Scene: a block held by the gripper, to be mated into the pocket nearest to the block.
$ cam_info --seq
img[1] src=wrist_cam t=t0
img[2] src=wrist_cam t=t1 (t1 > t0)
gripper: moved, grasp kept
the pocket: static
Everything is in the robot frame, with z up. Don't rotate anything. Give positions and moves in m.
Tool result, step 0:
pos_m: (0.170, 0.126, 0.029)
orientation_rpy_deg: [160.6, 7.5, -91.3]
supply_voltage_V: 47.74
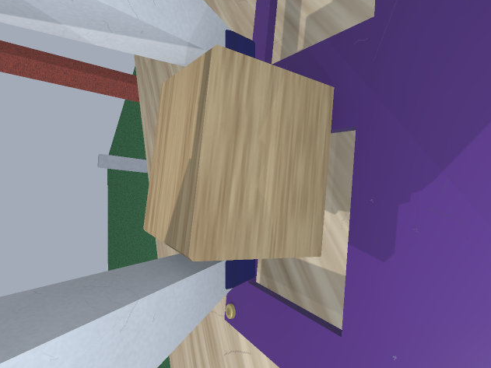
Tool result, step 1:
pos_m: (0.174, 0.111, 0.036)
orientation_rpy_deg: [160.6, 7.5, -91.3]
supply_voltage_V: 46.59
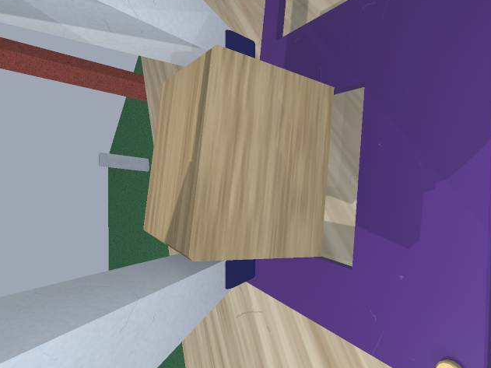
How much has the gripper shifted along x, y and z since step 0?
(0.004, -0.015, 0.007)
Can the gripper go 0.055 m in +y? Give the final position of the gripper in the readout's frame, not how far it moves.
(0.174, 0.166, 0.036)
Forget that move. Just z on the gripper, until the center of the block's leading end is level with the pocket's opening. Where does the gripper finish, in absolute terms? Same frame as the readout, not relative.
(0.174, 0.111, 0.027)
